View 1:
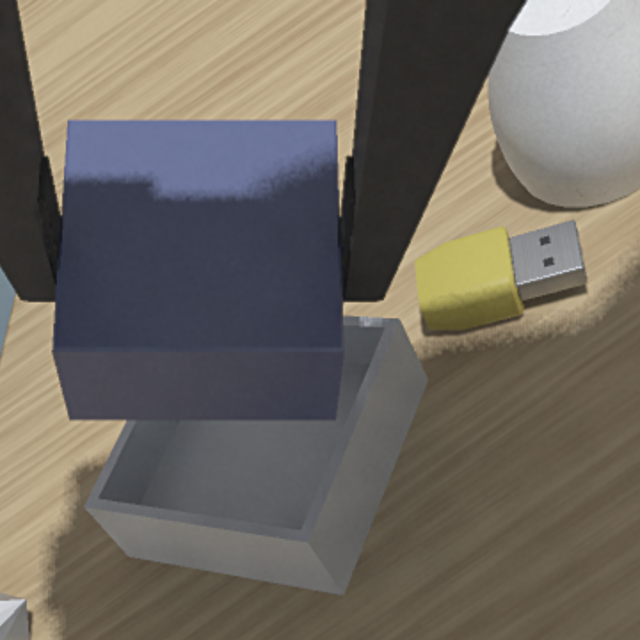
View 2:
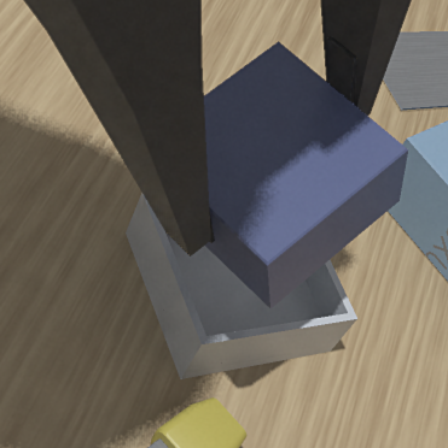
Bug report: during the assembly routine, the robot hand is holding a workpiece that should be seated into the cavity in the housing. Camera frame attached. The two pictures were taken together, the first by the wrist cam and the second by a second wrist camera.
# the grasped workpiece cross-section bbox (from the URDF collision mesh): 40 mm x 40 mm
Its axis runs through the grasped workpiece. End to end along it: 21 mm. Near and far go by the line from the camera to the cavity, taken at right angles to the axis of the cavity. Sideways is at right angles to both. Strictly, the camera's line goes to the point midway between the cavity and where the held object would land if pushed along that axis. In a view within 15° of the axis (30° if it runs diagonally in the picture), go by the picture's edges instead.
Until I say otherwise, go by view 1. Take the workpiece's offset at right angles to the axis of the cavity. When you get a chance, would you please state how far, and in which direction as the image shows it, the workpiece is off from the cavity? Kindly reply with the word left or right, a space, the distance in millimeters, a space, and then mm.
right 4.5 mm
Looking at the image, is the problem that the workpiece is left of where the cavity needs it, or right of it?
It's right of it.
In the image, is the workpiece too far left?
No
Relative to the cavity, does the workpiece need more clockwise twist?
Yes.
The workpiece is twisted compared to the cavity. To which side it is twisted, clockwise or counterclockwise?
Counterclockwise
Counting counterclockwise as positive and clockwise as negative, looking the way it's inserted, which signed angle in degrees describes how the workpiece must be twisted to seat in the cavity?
-21°
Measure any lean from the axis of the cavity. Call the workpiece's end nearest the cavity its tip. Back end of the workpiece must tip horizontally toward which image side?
Left
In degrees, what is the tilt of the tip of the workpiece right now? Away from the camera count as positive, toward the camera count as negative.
+19°
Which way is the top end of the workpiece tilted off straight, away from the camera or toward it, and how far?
Toward the camera, 19 degrees
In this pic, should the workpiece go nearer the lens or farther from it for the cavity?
Farther
